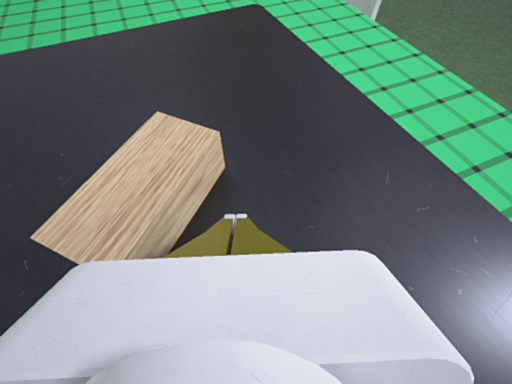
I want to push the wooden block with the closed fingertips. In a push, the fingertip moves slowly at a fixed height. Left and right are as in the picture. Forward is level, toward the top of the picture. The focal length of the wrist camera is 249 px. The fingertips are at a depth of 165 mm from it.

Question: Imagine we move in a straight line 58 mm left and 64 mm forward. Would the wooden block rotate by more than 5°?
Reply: Yes.

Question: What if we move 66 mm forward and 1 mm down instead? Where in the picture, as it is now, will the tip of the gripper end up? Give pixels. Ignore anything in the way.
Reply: (239, 151)
